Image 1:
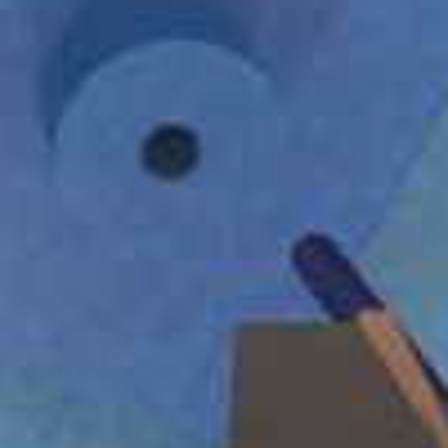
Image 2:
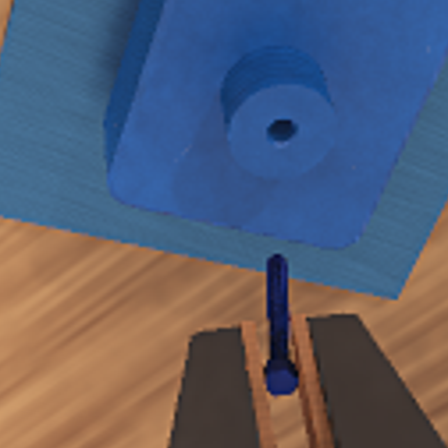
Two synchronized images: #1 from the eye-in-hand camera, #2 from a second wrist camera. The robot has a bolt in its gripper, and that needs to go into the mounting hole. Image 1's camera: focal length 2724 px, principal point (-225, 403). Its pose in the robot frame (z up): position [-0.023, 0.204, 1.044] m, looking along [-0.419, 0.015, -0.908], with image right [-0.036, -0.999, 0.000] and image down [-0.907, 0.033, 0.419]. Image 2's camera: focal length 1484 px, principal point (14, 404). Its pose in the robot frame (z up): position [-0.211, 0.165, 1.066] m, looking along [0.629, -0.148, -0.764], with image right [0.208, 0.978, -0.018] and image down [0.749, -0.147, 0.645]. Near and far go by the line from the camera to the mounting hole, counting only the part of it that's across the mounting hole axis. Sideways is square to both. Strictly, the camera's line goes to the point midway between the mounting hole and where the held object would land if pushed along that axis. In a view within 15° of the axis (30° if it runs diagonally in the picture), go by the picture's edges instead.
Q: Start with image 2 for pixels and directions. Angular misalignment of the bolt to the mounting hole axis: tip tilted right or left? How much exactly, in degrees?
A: 6 deg right

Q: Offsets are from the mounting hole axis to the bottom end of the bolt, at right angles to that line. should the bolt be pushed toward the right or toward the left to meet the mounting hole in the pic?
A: toward the right

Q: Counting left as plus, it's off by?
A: 4.9 mm

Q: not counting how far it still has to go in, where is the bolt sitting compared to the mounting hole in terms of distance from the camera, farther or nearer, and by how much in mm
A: farther, 3.3 mm
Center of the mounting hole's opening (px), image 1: (172, 154)
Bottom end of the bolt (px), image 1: (313, 254)
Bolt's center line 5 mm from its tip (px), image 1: (336, 285)
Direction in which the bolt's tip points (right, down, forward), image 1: [-0.10, -0.41, 0.90]
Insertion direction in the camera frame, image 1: [0.00, -0.42, 0.91]
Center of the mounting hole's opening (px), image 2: (282, 132)
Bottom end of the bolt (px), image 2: (276, 261)
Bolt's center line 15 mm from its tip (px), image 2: (278, 326)
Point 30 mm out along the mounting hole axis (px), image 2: (307, 240)
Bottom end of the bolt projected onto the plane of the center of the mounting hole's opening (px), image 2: (255, 157)
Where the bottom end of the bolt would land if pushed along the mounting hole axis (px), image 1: (239, 102)

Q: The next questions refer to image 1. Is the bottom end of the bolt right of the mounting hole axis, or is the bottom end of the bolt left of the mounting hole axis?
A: Right

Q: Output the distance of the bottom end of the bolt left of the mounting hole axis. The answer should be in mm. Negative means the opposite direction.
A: -5.7
